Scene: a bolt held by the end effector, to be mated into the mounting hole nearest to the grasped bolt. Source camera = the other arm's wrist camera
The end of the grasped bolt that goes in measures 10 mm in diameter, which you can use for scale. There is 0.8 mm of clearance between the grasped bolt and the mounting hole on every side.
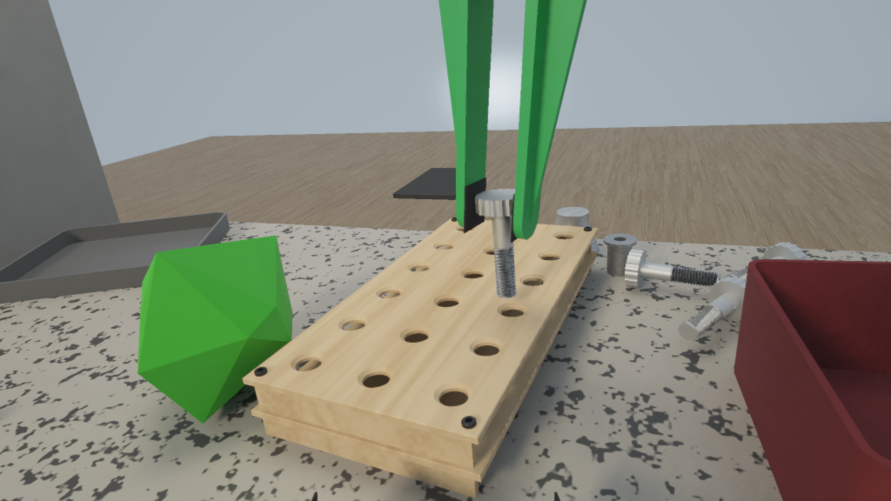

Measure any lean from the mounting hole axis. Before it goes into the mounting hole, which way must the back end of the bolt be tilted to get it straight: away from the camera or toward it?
The back end must be tilted 3.2° toward the camera.
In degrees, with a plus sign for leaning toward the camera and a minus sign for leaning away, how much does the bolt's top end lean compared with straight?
-3.2°
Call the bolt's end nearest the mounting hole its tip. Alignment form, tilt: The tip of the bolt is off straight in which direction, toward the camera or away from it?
The tip is off straight by 3.2° toward the camera.
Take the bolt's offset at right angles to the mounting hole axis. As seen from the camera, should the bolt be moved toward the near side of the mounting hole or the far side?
near
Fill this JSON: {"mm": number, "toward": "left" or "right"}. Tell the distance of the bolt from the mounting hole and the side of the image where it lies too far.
{"mm": 3, "toward": "left"}
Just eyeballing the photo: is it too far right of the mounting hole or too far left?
It's too far left.
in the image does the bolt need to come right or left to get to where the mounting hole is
right
